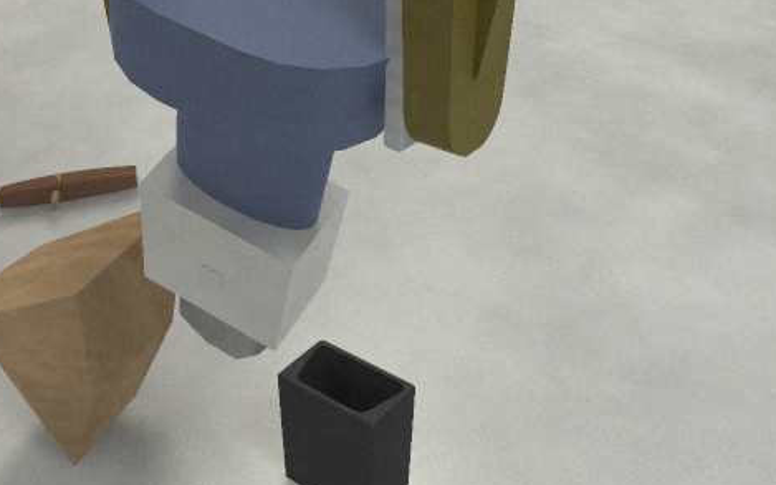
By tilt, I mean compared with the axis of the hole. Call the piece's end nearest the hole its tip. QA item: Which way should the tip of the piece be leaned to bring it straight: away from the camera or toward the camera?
The tip should be leaned 22° toward the camera.

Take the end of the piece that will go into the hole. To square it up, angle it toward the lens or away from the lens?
Toward the lens

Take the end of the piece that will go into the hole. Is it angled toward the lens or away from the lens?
Away from the lens

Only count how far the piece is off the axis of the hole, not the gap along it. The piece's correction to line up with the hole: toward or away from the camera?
Away

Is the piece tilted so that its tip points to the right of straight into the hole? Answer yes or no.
no

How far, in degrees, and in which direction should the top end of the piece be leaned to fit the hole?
8° to the left

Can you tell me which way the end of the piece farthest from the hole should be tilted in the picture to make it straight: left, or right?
Left

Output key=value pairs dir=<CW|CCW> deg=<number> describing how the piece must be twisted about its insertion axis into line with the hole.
dir=CW deg=11

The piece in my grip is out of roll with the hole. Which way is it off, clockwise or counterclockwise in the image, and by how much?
Counterclockwise, by 11°.

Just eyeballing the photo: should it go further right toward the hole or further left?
It should go further right.

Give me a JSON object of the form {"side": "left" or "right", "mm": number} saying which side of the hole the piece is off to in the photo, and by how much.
{"side": "left", "mm": 20.4}
